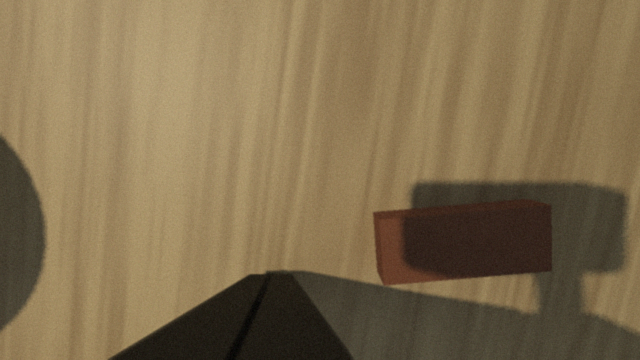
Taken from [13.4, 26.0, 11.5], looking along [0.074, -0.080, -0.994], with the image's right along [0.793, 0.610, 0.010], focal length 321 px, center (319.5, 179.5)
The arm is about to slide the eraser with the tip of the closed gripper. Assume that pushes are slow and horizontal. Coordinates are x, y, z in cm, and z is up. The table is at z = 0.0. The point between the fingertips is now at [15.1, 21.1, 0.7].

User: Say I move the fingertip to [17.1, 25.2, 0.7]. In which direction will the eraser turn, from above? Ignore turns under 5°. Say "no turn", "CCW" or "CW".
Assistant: CW

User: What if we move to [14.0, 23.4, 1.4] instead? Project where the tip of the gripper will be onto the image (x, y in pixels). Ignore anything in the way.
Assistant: [282, 221]
